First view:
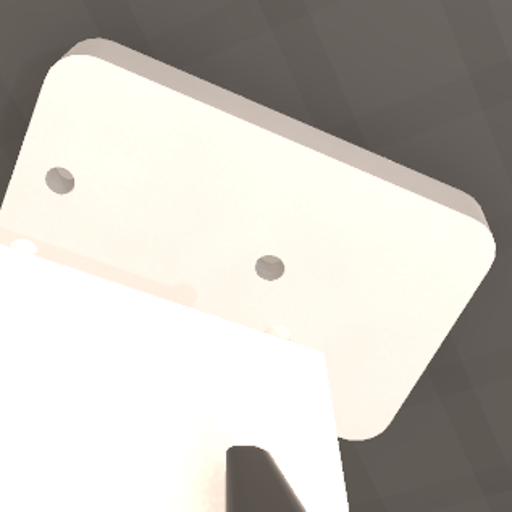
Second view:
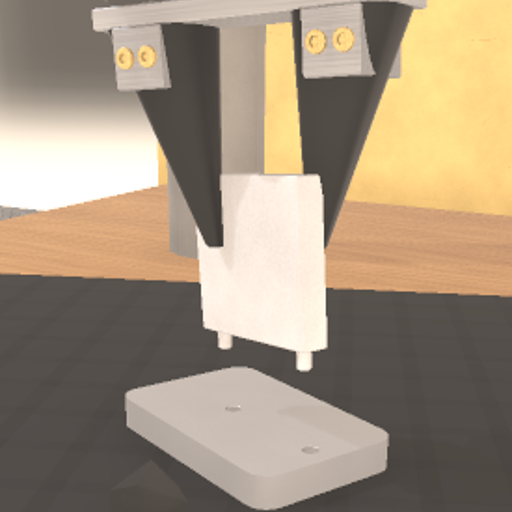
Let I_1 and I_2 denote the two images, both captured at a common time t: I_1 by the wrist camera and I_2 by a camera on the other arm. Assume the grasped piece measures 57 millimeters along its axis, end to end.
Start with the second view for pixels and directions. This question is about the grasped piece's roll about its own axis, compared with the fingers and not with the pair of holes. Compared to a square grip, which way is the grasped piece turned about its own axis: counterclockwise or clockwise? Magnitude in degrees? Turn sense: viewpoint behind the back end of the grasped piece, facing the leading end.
Clockwise, 23 degrees

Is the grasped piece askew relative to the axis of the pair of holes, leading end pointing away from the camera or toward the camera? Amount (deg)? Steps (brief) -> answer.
If it were straight, the grasped piece would be seen about 71° from end-on
It's seen about 76° from end-on
Its back end leans 76 - 71 = 5° away from the camera, so its leading end points toward the camera
So: Toward, 5 degrees

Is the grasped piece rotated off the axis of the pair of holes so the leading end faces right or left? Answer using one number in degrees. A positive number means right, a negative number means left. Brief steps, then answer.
Leading end at [262, 358]
50 mm back along its center line: [254, 199]
If it were straight, that would be at [264, 200]
The difference has a component of 10.5 px left
At about 3.28 px/mm, that's 10.5 / 3.28 = 3.2 mm
Its back end leans asin(3.2 / 50) = 4° that way, so its leading end points right
So: 4
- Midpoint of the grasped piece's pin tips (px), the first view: [153, 292]
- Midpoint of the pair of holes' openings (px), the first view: [165, 225]
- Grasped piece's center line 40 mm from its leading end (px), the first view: [120, 498]
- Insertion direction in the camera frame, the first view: [0.09, -0.37, 0.93]
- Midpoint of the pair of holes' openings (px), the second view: [269, 428]
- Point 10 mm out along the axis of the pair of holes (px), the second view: [270, 400]
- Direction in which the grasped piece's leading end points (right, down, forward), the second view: [0.03, 0.95, 0.32]
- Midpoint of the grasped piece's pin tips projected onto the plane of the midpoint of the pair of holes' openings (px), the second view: [262, 427]
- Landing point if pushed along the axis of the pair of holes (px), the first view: [178, 221]

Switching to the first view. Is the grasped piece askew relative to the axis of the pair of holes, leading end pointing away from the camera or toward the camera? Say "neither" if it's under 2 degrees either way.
neither
